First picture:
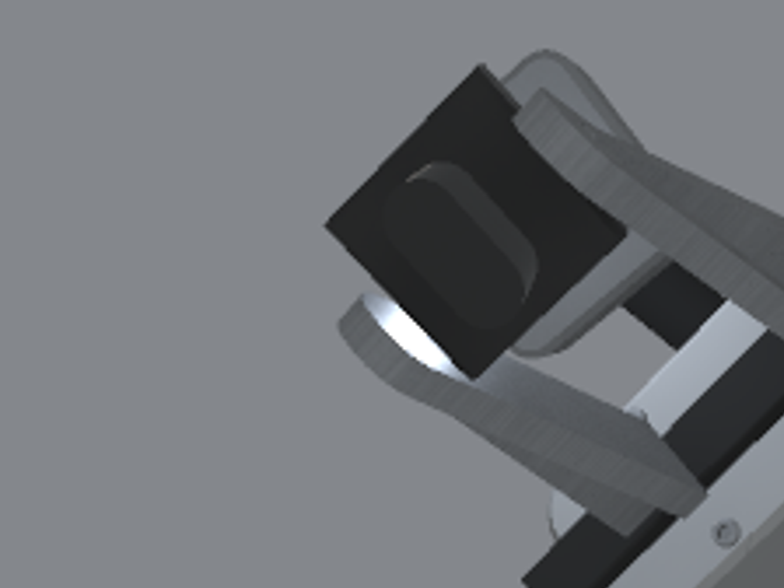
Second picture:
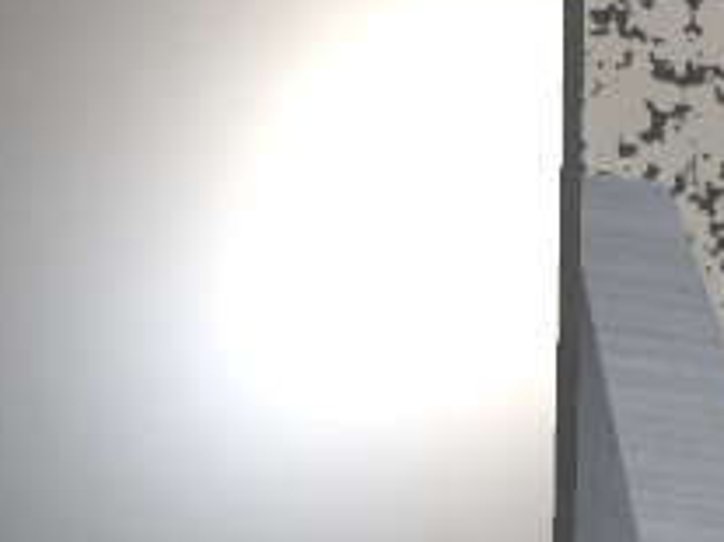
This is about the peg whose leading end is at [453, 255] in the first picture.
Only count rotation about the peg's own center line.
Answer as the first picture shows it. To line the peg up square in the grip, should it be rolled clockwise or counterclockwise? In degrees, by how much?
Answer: Counterclockwise, 4°
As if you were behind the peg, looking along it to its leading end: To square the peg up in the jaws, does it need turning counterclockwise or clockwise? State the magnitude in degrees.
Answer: Clockwise, 4°
